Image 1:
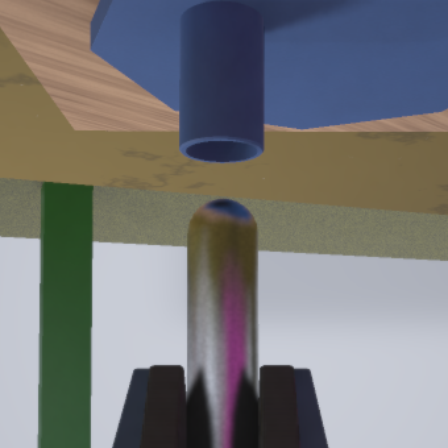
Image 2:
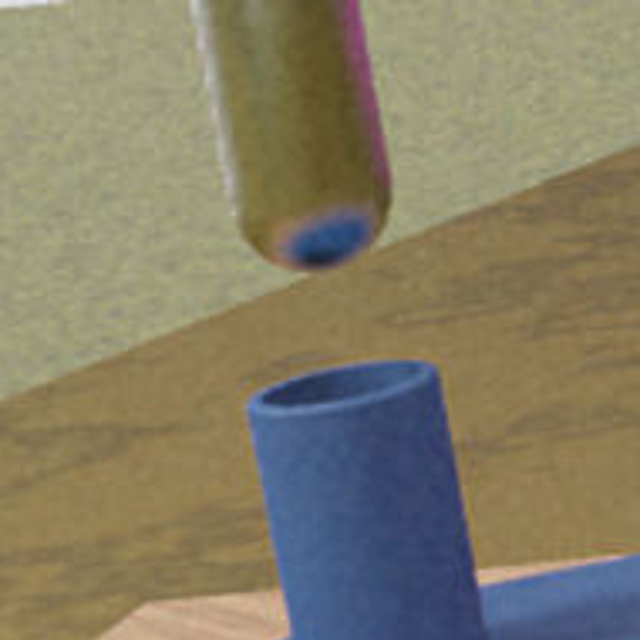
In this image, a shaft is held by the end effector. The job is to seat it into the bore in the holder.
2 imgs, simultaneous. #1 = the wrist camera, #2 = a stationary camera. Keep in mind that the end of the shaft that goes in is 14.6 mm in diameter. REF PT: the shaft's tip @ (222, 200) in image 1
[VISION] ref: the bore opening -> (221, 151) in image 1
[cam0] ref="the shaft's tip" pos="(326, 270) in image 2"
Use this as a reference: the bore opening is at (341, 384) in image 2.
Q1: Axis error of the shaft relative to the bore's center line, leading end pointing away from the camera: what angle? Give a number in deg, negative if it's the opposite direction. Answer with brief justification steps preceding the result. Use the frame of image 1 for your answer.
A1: If it were straight, the shaft would be seen about 77° from end-on
It's seen about 77° from end-on
Its rear end leans 77 - 77 = 0°
Answer: 0
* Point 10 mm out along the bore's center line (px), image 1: (221, 199)
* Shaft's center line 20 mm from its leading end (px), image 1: (222, 297)
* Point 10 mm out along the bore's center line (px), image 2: (320, 275)
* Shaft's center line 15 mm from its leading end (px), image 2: (294, 104)
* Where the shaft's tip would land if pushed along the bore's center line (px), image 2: (347, 381)
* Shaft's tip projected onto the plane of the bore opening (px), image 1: (222, 150)
